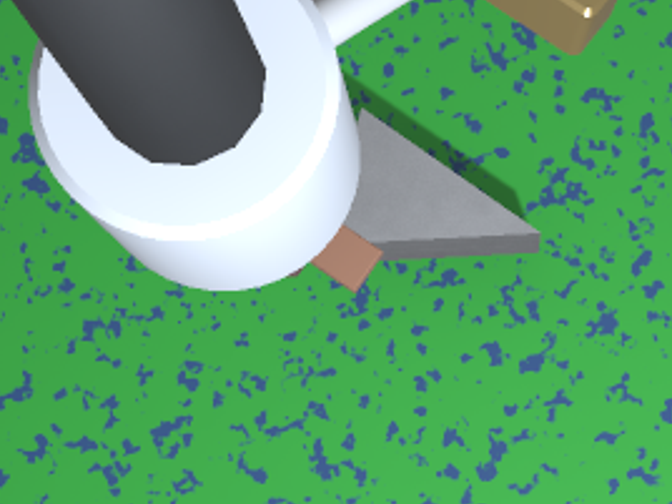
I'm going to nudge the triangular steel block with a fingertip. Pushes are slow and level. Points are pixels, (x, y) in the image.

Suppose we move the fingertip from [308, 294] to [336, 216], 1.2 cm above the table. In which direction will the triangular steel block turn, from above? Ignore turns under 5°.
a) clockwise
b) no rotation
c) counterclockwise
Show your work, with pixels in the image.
In the image, it goes mostly up.
The center of mass is at [409, 206]. Projected to the push's height, it's at [410, 210].
The push's line passes left of the center of mass.
Pushing up, left of the center of mass, turns it clockwise.
Answer: a
